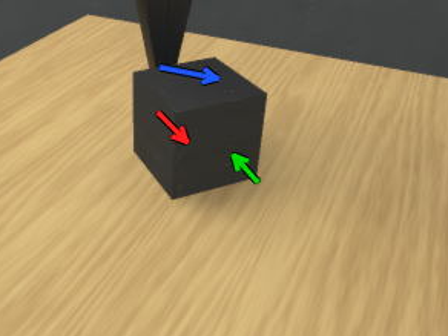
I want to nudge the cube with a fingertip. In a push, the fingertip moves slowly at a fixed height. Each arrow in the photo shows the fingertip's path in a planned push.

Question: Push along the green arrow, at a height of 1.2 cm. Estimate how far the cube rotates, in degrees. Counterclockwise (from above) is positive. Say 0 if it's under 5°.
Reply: 9
